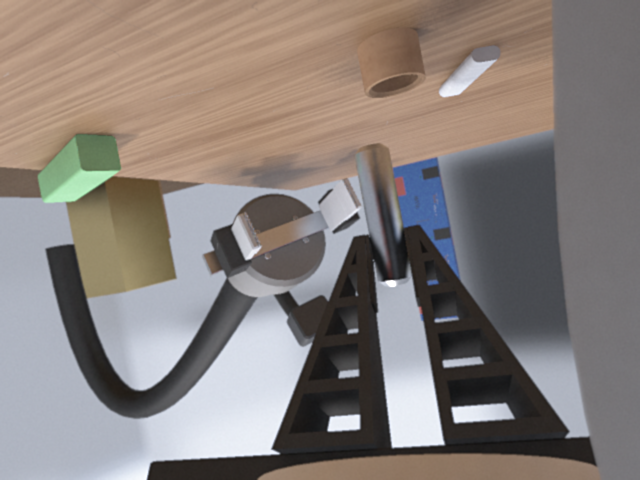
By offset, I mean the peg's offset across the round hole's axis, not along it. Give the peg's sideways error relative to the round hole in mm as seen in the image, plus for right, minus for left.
-11.4 mm
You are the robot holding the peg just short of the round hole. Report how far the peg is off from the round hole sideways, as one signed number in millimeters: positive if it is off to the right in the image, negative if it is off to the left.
-11.4 mm
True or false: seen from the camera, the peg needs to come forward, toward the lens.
True
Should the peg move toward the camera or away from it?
toward
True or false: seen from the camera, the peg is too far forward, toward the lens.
False
